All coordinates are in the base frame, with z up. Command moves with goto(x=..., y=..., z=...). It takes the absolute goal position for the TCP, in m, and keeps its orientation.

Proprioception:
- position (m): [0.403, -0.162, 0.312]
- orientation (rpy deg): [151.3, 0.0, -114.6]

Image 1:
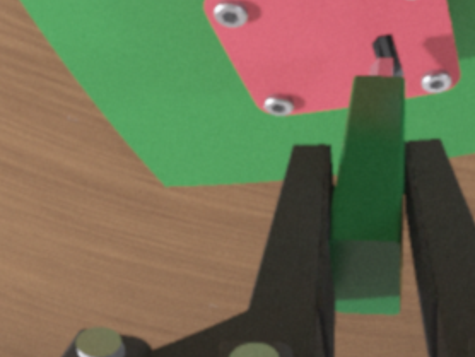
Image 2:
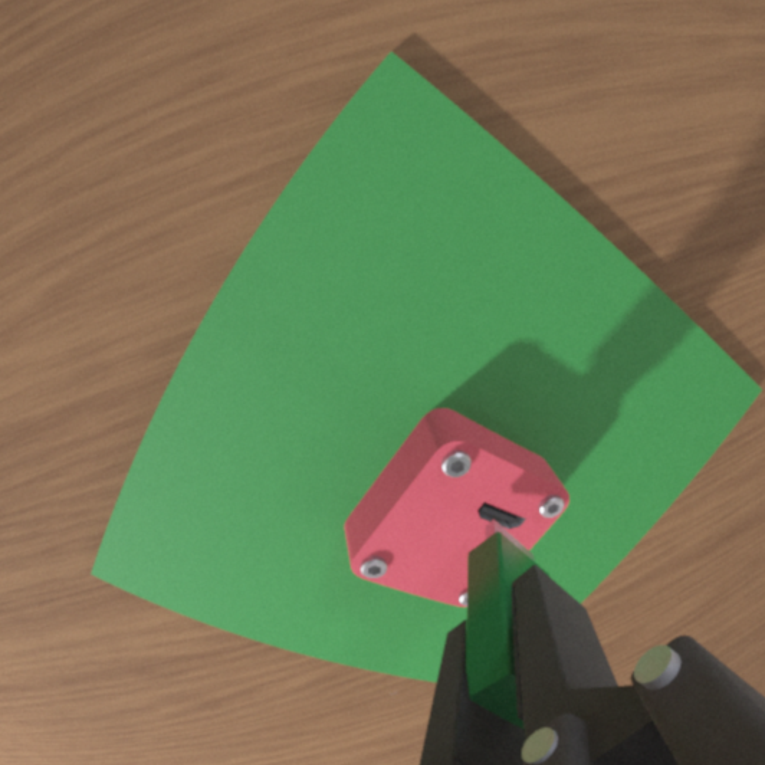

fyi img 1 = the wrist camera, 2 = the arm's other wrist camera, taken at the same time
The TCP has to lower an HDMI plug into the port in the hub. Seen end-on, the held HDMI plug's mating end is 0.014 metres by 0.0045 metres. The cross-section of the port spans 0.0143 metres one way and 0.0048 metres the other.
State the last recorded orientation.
[151.3, 0.0, -114.6]

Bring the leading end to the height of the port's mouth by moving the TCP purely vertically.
goto(x=0.403, y=-0.162, z=0.304)

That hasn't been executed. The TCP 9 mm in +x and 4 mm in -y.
goto(x=0.412, y=-0.166, z=0.312)
